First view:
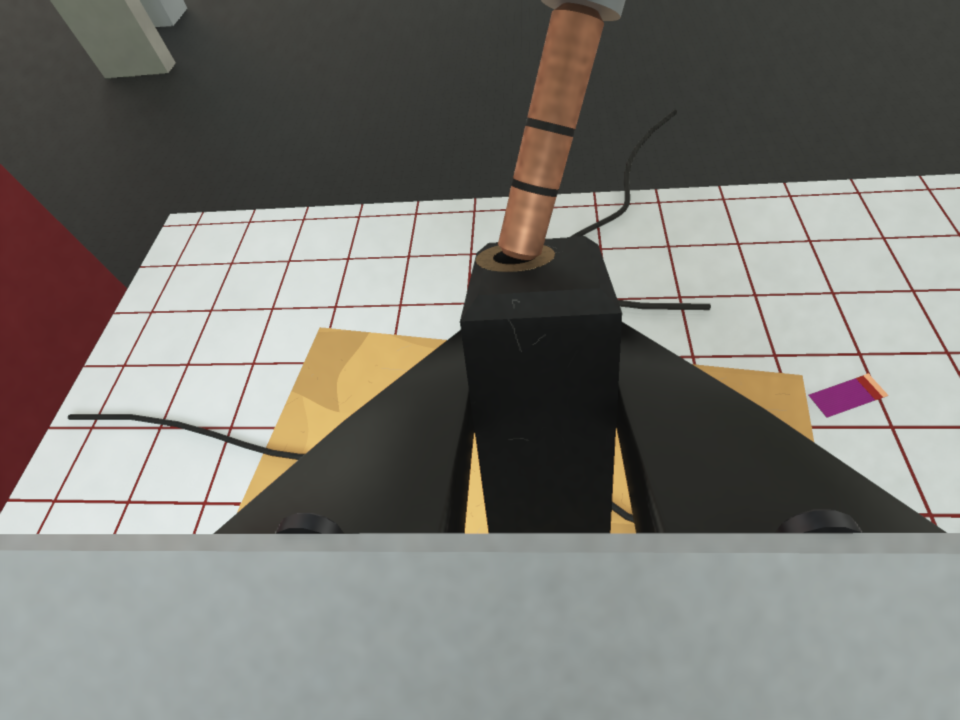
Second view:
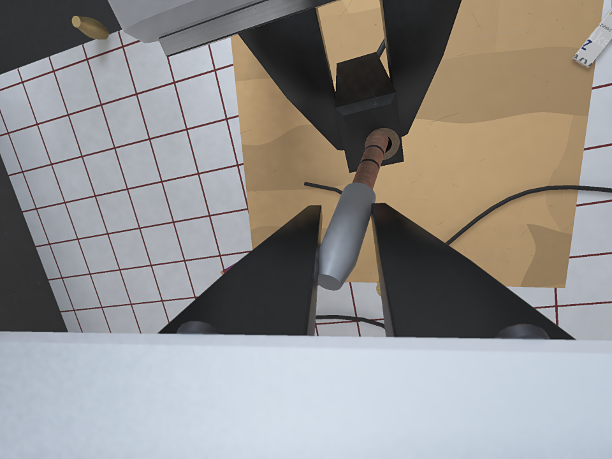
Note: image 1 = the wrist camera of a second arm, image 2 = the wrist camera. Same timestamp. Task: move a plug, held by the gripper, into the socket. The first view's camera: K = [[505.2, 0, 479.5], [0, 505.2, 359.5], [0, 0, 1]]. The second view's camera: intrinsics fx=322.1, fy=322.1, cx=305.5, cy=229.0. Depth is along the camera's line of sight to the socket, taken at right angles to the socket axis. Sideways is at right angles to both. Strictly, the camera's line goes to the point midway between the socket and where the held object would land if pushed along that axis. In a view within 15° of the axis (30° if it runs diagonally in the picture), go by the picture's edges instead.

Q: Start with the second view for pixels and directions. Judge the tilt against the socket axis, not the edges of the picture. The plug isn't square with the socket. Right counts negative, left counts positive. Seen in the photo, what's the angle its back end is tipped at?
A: 18°
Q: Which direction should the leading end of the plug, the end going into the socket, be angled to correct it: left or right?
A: left
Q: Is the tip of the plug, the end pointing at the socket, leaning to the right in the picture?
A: Yes
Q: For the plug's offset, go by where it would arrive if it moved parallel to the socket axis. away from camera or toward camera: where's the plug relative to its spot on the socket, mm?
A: toward camera, 3.2 mm
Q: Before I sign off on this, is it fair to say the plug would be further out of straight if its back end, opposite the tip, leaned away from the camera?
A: Yes
